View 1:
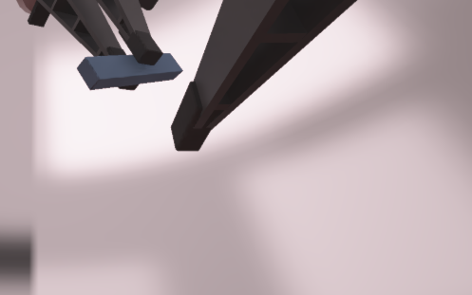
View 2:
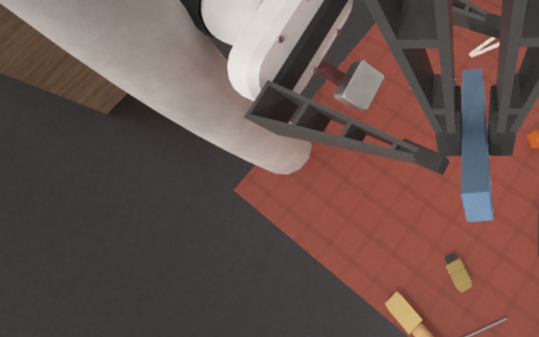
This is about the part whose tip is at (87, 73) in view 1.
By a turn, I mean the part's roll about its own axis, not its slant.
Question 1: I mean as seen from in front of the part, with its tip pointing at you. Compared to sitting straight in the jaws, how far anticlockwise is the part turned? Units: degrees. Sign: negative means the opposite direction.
-7

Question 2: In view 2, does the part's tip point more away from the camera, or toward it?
away
